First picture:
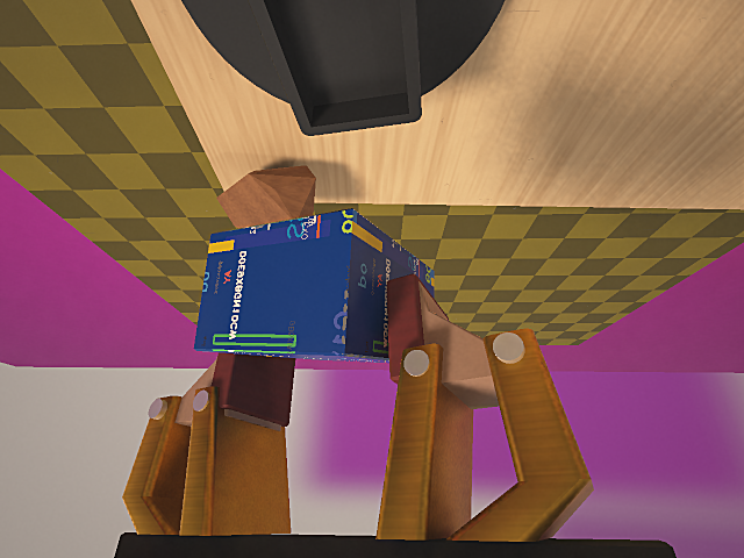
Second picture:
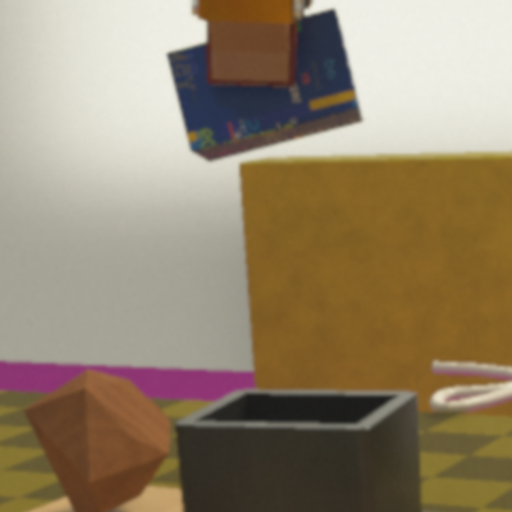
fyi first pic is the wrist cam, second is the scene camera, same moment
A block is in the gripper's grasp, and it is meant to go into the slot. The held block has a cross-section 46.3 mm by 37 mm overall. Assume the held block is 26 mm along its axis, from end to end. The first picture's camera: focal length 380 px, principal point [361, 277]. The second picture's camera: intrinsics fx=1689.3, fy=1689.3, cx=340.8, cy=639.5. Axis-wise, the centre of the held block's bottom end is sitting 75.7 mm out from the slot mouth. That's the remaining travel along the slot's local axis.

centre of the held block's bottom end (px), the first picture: [335, 253]
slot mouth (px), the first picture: [345, 62]
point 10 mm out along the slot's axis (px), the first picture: [344, 81]
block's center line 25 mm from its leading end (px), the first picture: [328, 353]
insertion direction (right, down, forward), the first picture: [0.02, -0.89, 0.45]
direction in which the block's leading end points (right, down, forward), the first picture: [0.05, -0.97, 0.23]
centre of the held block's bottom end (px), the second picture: [280, 136]
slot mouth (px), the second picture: [298, 407]
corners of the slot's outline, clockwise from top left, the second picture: [192, 421], [246, 392], [400, 394], [356, 424]
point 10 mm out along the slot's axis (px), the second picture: [296, 373]
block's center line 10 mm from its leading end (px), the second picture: [271, 100]
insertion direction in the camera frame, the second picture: [0.06, 0.94, 0.33]
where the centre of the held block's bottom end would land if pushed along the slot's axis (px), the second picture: [297, 407]
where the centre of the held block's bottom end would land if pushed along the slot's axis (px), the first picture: [345, 63]
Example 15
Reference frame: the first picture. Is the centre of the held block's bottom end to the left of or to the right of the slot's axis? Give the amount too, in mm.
0.0 mm
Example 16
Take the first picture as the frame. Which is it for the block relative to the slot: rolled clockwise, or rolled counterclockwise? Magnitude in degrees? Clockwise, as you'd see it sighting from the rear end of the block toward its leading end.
counterclockwise, 17.6°
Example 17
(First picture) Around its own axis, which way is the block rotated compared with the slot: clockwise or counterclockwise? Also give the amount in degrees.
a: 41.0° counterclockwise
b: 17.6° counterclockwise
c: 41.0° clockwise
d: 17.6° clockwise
b
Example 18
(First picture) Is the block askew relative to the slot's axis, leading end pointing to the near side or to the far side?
near side
